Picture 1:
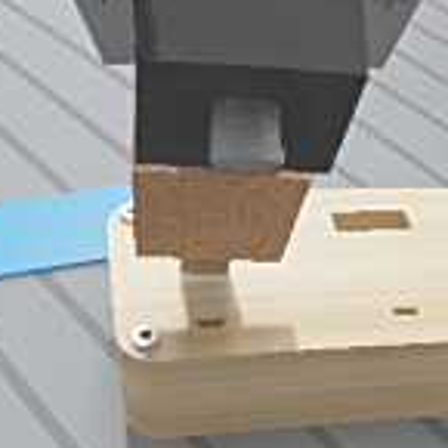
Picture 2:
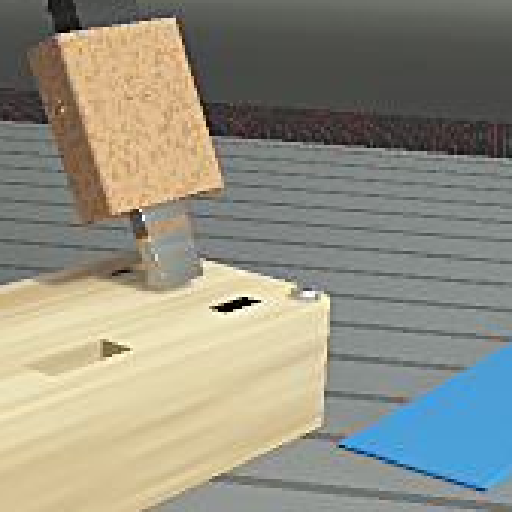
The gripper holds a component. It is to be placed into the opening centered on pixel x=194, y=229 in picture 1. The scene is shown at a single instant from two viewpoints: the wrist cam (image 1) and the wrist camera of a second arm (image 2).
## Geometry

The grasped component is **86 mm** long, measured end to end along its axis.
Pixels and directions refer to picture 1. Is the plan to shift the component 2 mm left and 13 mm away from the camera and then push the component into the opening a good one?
Not yet. Tilt the component's upper end 3 degrees left and 24 degrees away from the camera, pivoting on its lower end. Twist it 6 degrees counterclockwise, as seen from its upper end. Then make that move, and push it straight in.
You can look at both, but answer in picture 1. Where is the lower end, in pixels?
x=203, y=266
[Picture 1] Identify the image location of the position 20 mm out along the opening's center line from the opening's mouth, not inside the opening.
x=193, y=153
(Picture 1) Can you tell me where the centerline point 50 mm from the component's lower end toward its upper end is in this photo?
x=225, y=135
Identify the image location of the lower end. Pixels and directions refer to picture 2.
x=178, y=283
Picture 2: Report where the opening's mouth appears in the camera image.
x=235, y=304
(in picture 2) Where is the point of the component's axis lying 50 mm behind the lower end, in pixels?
x=97, y=20
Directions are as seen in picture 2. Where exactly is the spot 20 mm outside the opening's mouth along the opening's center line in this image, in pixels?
x=239, y=195
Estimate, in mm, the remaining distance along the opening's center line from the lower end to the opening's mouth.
1 mm
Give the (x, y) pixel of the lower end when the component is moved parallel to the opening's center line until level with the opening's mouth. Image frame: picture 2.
x=178, y=289
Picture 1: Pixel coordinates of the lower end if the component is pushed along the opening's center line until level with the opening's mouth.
x=203, y=270
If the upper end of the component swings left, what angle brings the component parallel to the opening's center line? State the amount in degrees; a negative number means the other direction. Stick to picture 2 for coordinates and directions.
-19
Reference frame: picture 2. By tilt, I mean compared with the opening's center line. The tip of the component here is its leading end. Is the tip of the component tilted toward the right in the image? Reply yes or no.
yes
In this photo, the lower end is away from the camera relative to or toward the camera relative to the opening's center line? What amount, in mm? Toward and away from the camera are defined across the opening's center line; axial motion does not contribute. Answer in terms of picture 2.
Away, 8 mm
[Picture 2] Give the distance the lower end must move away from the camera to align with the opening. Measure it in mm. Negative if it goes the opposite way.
-8
